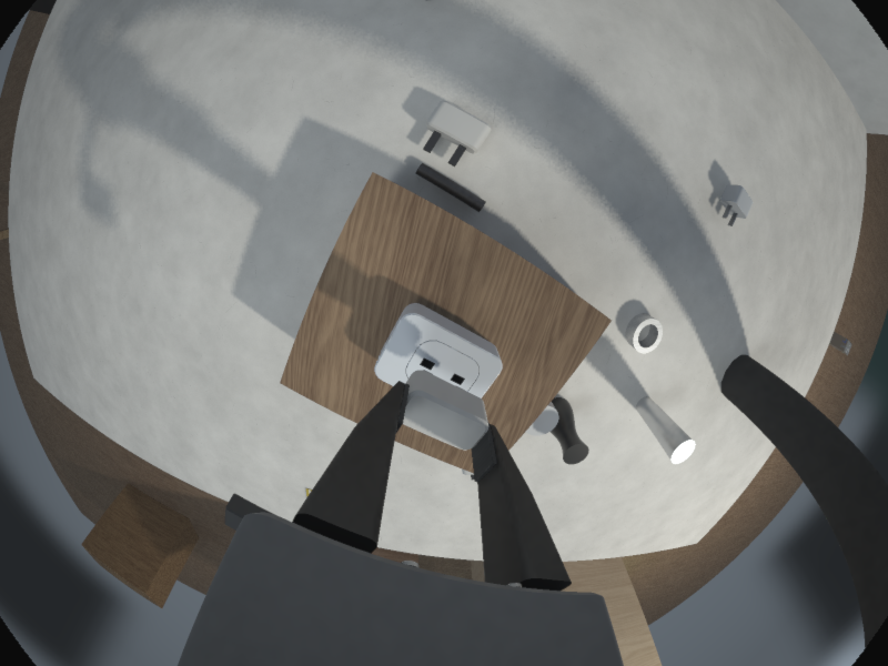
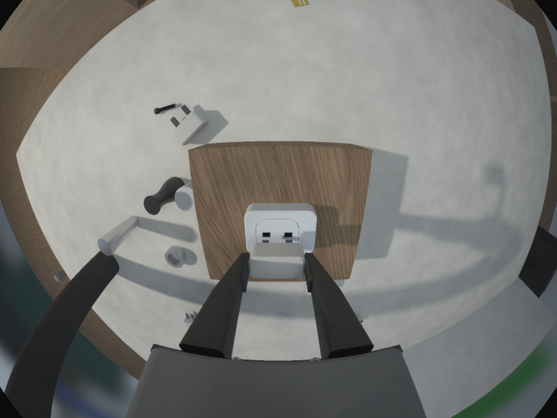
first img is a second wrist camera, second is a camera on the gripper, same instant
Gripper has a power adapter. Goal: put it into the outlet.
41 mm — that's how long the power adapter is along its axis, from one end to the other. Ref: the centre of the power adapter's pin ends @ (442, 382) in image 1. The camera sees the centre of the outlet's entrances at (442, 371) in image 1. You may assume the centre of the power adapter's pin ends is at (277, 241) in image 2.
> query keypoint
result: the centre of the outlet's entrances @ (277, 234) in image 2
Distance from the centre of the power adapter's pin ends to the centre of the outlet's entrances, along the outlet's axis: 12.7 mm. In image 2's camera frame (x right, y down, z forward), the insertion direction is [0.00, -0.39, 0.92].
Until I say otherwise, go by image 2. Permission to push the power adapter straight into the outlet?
Yes. It's lined up and straight, so guide it straight in.
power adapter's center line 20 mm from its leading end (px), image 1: (442, 400)
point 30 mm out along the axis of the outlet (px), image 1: (442, 397)
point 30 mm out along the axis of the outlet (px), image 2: (277, 251)
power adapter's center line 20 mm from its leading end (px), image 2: (277, 253)
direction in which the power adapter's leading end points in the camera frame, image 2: [0.00, -0.40, 0.92]
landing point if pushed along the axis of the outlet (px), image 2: (277, 234)
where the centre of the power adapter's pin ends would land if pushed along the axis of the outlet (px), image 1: (442, 371)
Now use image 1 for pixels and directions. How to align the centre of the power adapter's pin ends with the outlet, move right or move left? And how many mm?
0.0 mm
